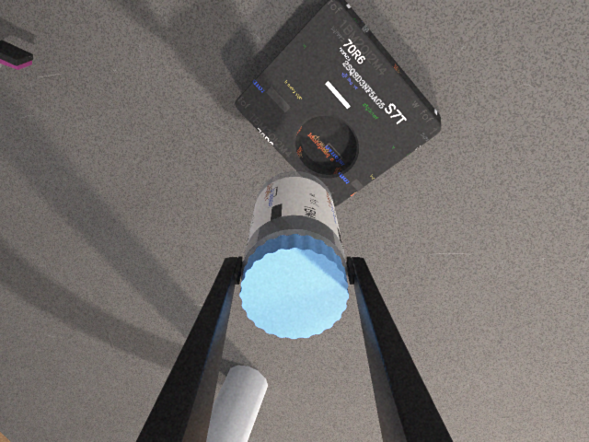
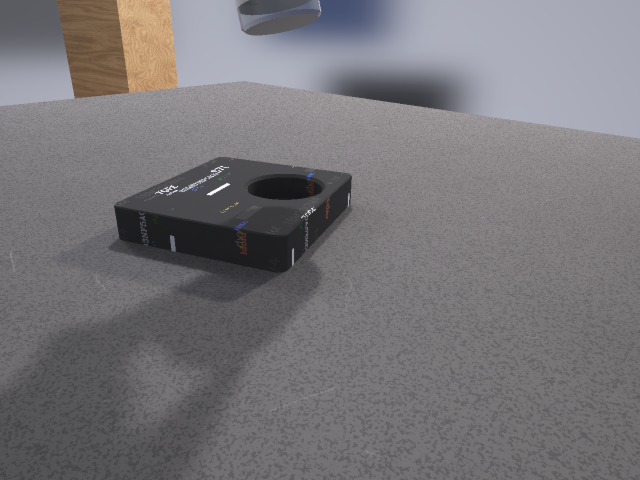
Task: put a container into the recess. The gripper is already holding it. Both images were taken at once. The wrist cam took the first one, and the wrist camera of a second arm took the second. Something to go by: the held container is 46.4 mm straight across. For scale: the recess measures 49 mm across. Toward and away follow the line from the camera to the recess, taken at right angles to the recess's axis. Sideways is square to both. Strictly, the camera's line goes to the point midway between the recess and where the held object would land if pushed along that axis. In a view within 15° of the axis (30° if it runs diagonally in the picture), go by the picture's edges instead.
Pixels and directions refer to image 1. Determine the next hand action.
Swing the container's tail end 11 degrees left and 13 degrees farther from the camera, pivoting on its leading end. Then guide it straight in.

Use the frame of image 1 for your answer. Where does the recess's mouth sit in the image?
(325, 147)

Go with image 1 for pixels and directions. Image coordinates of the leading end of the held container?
(294, 206)

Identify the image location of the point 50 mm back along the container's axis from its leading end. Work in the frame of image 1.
(294, 246)

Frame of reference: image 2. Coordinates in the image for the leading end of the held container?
(282, 25)

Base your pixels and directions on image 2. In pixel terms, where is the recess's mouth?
(284, 185)

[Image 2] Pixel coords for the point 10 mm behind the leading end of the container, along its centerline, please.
(278, 6)

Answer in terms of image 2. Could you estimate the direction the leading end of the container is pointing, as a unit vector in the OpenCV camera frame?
[0.20, 0.95, 0.24]

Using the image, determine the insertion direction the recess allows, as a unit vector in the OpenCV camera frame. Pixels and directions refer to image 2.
[-0.02, 0.91, 0.42]

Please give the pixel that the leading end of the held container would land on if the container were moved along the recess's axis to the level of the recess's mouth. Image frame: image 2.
(283, 185)

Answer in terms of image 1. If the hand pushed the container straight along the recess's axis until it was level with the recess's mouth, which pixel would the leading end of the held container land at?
(326, 147)
